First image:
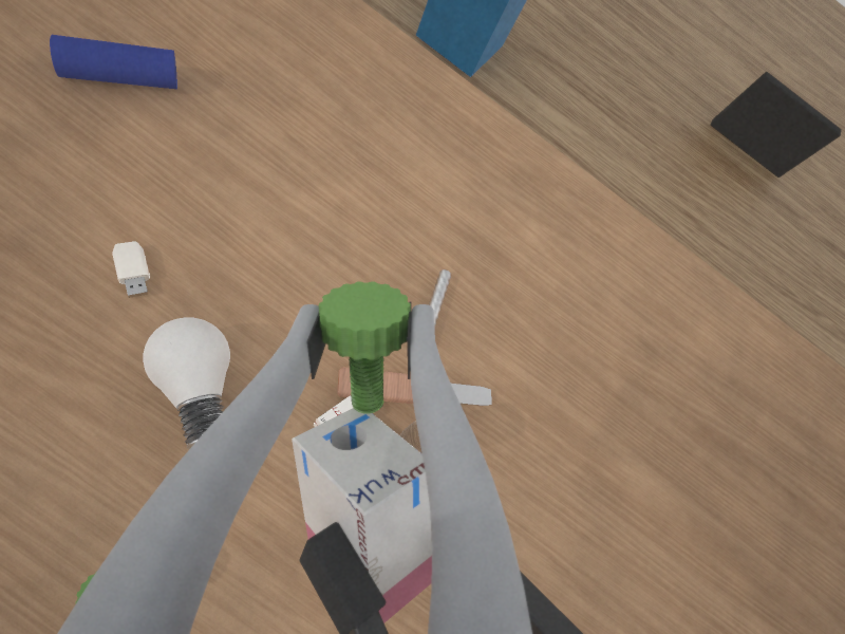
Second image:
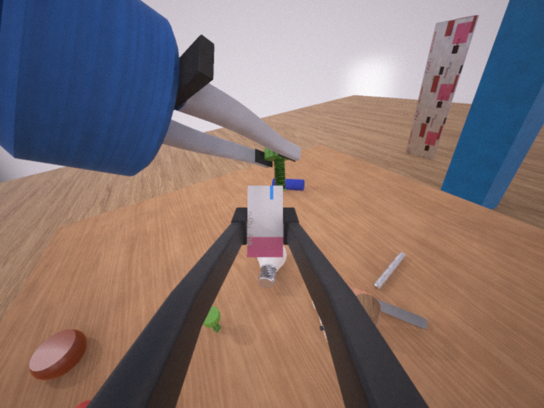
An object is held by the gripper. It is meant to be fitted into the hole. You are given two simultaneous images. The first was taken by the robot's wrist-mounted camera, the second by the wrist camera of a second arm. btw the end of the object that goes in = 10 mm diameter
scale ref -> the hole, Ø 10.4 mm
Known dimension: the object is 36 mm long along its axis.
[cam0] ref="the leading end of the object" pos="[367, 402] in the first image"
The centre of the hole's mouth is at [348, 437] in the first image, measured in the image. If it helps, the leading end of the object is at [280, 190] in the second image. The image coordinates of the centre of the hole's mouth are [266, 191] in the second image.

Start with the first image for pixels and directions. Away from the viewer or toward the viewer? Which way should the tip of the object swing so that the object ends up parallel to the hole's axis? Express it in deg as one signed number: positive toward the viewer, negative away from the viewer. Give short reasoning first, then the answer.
If it were straight, the object would be seen about 52° from end-on
It's seen about 46° from end-on
Its rear end leans 52 - 46 = 6° toward the viewer, so its tip points away from the viewer
Answer: 6
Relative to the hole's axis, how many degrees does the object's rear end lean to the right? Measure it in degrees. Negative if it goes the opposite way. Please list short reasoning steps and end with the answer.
Tip at [367, 402]
30 mm back along its center line: [365, 322]
If it were straight, that would be at [361, 315]
The difference has a component of 2.7 px to the right
At about 3.69 px/mm, that's 2.7 / 3.69 = 0.7 mm
Its rear end leans asin(0.7 / 30) = 1° that way, so its tip points to the left
Answer: 1
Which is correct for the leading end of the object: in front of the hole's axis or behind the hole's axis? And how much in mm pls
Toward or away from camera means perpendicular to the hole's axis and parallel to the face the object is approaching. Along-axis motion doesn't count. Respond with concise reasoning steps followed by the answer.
The first image: tip at [367, 402], hole at [348, 437]
The second image: tip at [280, 190], hole at [266, 191]
Let g be the gap along the axis, d the offset away from the first image's camera, and s the offset to the right in the first image
s ≈ 6.3 mm
In the first image it looks 9.4 mm out along the axis: 0.75 g + 0.66 d - 0.02 s = 9.4
In the second image it looks 0.7 mm out along the axis: 0.99 g - 0.14 d + 0.09 s = 0.7
Solving: g = 1.9 mm, d = 12.3 mm
Answer: 12.3 mm behind
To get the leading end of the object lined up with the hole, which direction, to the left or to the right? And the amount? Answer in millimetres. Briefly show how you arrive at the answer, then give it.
Tip at [367, 402], hole at [348, 437]
Gap along the axis ≈ 1.9 mm
Pushed straight in, it lands at [367, 407]
Its miss has a component of 21.5 px to the right
Scale that way ≈ 3.43 px/mm
Offset = 21.5 / 3.43 = 6.3 mm
Answer: 6.3 mm left
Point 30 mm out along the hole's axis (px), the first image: [340, 346]
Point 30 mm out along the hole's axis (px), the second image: [266, 154]
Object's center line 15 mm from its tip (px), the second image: [279, 172]
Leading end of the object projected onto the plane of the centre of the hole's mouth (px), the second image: [280, 193]
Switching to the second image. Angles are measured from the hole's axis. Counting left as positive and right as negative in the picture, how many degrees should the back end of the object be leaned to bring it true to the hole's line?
-2°
